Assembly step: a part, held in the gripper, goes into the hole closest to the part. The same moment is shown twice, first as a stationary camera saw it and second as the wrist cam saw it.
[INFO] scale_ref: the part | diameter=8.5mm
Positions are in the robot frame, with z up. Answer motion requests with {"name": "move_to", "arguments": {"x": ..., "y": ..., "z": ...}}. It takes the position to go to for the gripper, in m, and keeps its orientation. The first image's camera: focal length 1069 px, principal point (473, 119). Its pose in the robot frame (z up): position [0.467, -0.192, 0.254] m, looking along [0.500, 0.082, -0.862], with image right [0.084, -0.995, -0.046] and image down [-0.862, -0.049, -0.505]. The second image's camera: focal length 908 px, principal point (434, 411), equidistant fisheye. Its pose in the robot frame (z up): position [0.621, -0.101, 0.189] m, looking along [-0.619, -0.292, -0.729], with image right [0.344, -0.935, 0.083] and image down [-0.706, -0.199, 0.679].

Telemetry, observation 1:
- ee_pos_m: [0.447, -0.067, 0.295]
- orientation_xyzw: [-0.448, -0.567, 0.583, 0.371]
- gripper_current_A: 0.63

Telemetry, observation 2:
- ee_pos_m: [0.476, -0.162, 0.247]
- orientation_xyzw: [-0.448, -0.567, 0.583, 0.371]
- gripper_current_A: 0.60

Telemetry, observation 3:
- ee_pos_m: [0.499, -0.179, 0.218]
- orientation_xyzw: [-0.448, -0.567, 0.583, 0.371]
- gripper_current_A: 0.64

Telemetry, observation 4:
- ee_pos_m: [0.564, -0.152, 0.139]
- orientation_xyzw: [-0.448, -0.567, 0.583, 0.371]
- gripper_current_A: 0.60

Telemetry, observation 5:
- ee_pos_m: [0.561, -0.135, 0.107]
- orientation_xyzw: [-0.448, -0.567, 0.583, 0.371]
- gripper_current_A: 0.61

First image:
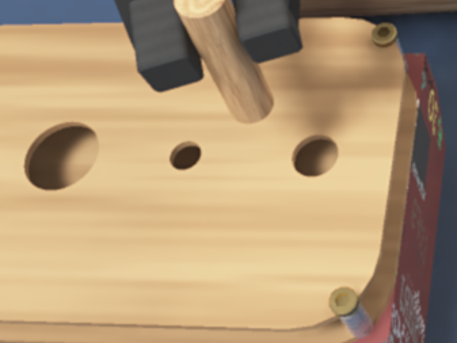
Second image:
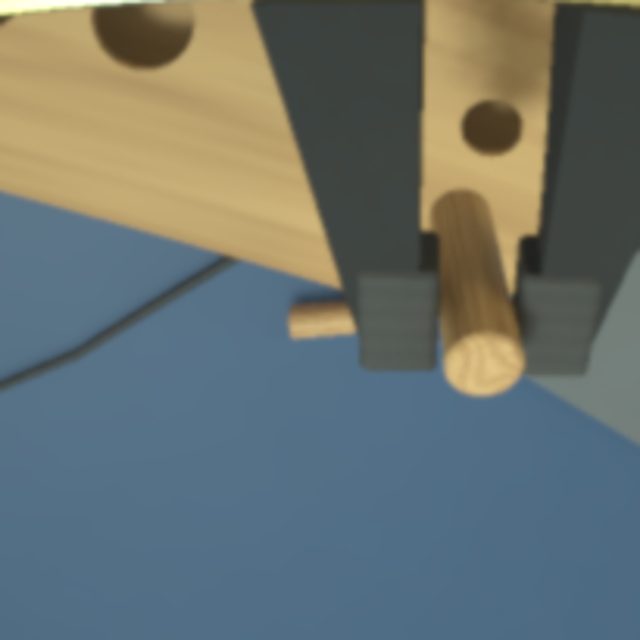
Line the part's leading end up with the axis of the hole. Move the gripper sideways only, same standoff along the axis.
{"name": "move_to", "arguments": {"x": 0.564, "y": -0.139, "z": 0.107}}

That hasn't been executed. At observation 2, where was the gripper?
[0.476, -0.162, 0.247]

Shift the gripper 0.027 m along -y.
{"name": "move_to", "arguments": {"x": 0.561, "y": -0.162, "z": 0.107}}
